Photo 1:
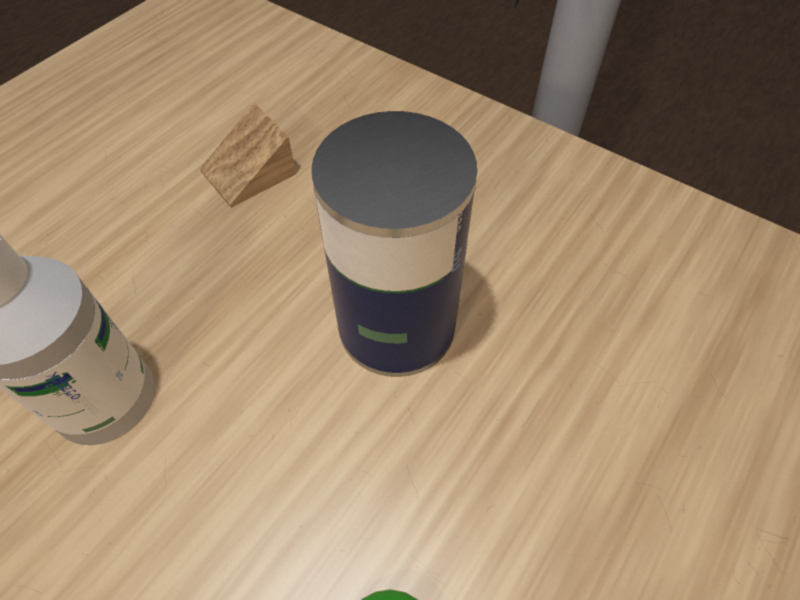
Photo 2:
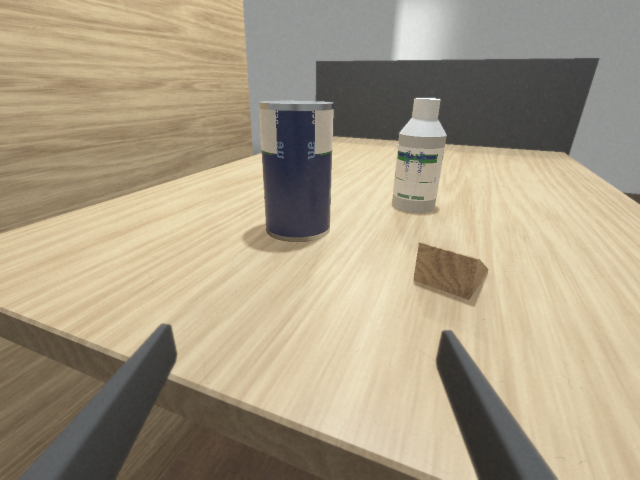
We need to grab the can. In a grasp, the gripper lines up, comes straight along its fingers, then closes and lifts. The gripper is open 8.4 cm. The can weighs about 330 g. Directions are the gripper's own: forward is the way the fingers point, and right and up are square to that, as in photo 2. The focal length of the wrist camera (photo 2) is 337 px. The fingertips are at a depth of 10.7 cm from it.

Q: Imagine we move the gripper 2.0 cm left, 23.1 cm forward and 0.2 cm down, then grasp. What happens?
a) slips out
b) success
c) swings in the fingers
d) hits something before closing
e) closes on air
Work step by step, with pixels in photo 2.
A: Open fingertips: (253, 173) and (342, 175)
Their height above the table: 5.9 cm
Way in: clear.
The fingers overlap it by 2.5 cm from their tips.
Width at the pads: 6.2 cm
Once gripped, the pads press on it about 15° from head-on.
Weight: about 330 g
Center of mass: (297, 170)
The pads can hold that.
Answer: b

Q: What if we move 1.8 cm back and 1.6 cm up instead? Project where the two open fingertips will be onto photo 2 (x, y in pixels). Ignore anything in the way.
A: (134, 338) and (470, 346)

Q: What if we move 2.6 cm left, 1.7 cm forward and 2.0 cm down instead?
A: (134, 348) and (349, 353)

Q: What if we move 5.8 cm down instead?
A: (200, 457) and (415, 462)

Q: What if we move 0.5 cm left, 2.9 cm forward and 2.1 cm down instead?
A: (198, 332) and (396, 336)
